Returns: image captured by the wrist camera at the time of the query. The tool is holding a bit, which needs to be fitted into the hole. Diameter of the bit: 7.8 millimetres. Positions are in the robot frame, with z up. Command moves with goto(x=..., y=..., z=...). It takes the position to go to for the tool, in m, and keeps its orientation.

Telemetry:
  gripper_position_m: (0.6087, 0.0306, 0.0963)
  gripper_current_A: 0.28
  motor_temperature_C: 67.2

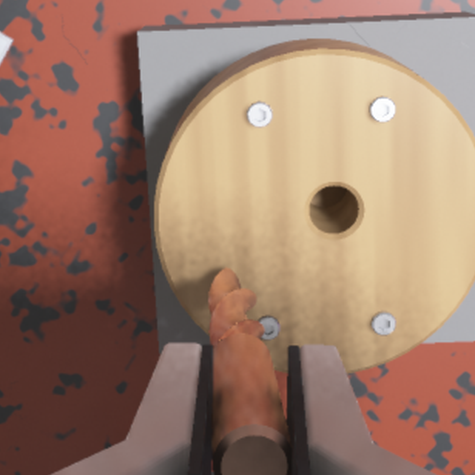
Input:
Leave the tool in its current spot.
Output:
goto(x=0.6087, y=0.0306, z=0.0963)
